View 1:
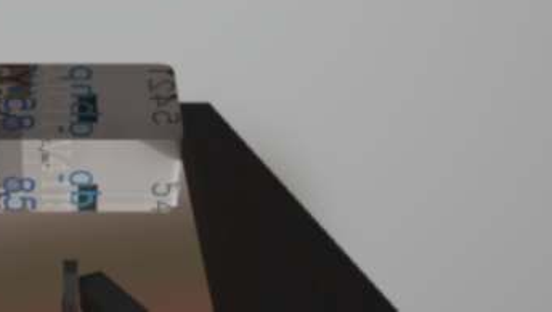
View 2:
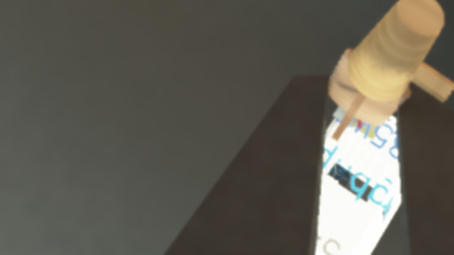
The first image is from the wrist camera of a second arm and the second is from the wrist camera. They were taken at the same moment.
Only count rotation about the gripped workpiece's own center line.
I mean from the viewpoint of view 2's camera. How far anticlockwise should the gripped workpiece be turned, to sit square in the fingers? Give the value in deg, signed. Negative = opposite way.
31.4
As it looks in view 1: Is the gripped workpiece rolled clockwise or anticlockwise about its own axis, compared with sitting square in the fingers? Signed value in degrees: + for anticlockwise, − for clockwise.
31.4
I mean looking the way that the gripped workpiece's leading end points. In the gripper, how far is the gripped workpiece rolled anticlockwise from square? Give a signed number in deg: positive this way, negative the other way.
-31.4
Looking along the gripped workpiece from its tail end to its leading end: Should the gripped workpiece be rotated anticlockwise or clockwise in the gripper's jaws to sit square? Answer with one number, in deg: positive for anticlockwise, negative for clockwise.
31.4
